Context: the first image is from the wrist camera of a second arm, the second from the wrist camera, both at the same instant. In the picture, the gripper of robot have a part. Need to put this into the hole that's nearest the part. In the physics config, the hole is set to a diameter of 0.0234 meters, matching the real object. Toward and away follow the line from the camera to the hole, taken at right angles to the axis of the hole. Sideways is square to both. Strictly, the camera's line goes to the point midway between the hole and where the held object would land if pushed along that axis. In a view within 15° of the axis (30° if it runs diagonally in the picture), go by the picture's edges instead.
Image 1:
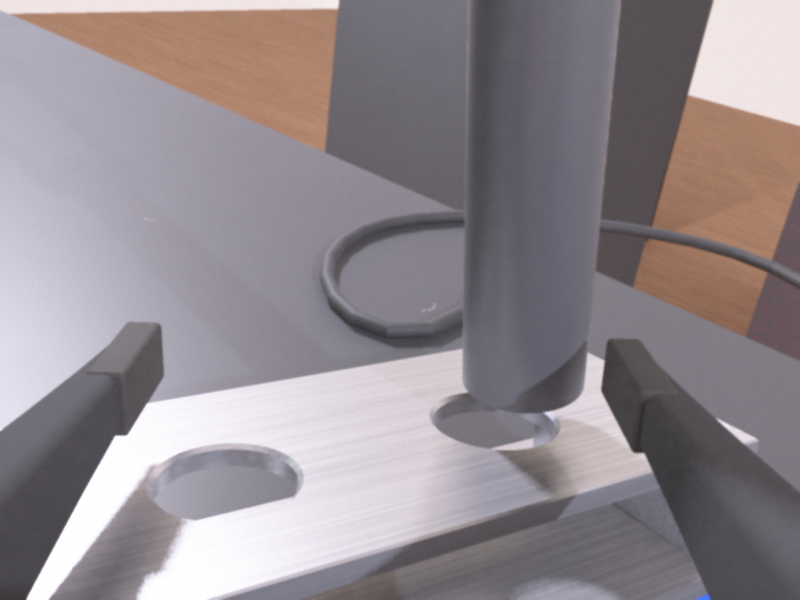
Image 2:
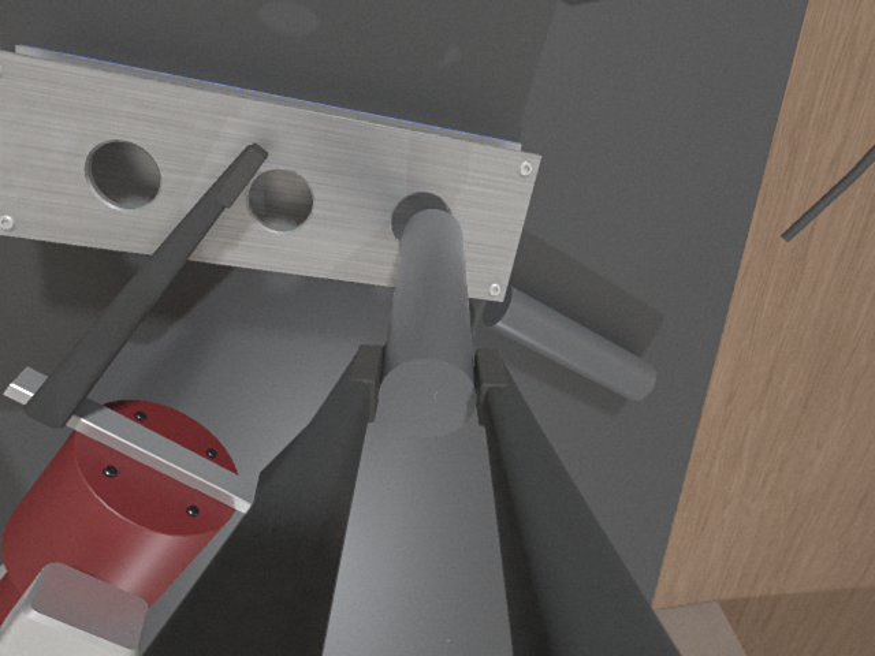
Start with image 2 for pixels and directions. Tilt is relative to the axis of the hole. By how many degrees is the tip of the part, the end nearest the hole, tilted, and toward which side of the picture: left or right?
10.2° to the right

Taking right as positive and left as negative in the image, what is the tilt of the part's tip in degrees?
10.2°

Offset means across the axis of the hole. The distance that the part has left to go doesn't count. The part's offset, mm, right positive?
2 mm

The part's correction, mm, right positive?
-2 mm

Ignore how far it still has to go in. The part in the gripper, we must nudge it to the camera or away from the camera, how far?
To the camera, 4 mm.

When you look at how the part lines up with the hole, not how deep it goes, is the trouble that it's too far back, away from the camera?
Yes

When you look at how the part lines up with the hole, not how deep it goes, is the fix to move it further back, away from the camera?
No
